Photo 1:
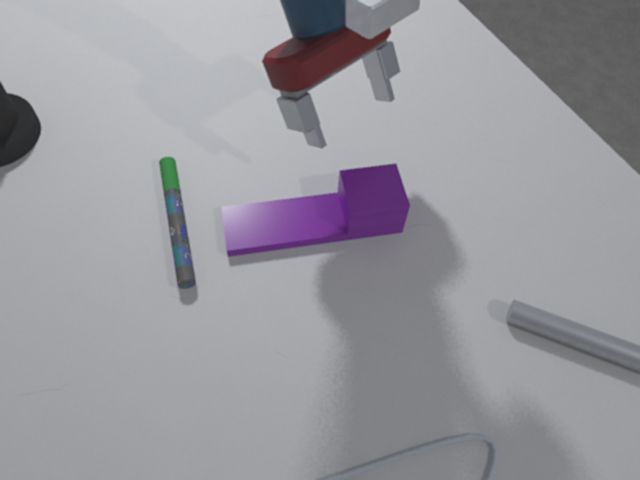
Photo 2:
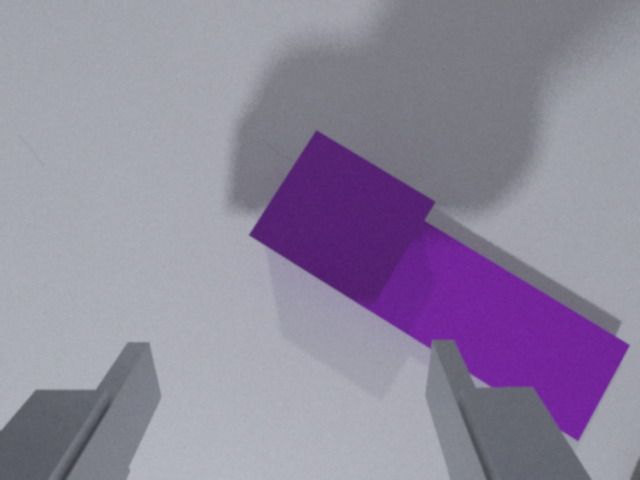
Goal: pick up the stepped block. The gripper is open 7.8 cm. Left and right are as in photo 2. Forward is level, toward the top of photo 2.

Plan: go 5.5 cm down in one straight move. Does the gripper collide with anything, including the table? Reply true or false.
false
